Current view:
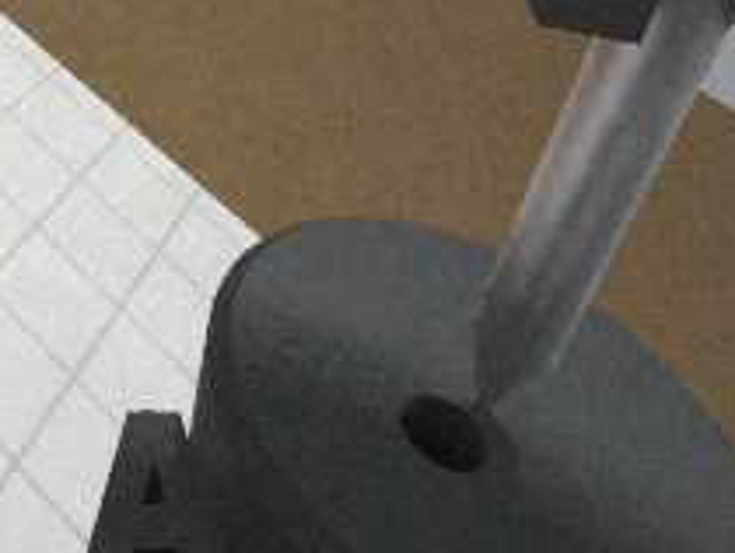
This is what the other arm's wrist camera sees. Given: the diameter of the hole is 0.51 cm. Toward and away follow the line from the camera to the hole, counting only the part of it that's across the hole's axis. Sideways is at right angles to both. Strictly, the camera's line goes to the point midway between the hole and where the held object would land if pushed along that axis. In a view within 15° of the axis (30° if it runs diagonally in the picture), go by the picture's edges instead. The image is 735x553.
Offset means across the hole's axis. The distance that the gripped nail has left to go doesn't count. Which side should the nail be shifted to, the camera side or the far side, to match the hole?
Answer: The camera side, 3.5 mm.
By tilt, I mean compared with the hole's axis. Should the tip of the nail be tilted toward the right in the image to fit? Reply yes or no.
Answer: yes
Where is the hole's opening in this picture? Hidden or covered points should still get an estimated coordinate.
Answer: (443, 432)
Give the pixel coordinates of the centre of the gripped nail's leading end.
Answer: (481, 405)
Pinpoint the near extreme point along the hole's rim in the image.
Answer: (431, 461)
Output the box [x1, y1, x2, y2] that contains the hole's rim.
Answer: [399, 394, 488, 472]
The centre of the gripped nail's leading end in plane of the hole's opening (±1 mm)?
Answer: yes
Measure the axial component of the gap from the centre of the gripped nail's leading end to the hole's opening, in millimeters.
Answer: 0.2 mm
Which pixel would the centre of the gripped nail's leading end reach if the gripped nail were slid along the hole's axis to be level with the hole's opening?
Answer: (481, 407)
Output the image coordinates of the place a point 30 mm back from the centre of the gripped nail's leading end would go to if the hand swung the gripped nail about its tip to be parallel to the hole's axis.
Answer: (618, 49)
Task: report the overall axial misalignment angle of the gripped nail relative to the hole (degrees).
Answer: 2°
